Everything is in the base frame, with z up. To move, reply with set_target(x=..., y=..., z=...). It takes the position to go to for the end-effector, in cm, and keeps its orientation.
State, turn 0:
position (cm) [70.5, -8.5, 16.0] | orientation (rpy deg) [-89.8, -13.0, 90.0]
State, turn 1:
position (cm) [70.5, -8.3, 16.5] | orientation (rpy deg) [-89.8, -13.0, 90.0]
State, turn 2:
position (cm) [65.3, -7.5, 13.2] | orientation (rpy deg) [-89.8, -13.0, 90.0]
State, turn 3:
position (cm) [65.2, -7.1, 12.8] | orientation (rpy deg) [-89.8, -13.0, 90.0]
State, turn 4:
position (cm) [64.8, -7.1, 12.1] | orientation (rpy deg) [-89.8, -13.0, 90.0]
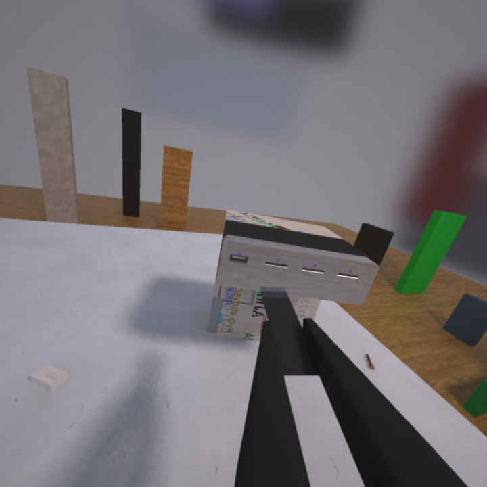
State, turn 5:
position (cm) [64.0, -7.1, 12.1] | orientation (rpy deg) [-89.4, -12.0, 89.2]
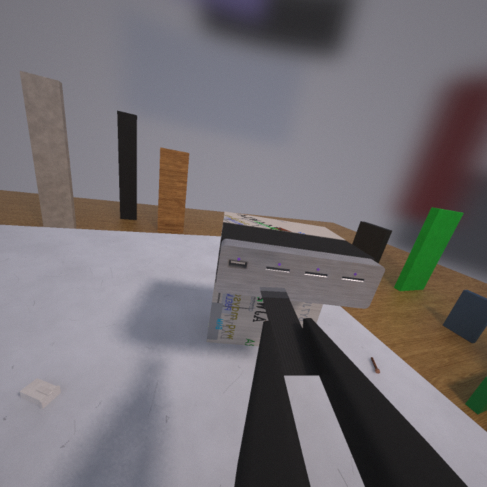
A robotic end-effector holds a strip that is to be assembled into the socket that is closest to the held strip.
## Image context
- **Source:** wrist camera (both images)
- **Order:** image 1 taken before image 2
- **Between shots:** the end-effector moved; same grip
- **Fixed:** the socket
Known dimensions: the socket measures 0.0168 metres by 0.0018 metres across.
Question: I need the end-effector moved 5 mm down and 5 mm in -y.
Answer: set_target(x=64.0, y=-7.6, z=11.6)
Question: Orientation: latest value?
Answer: [-89.4, -12.0, 89.2]
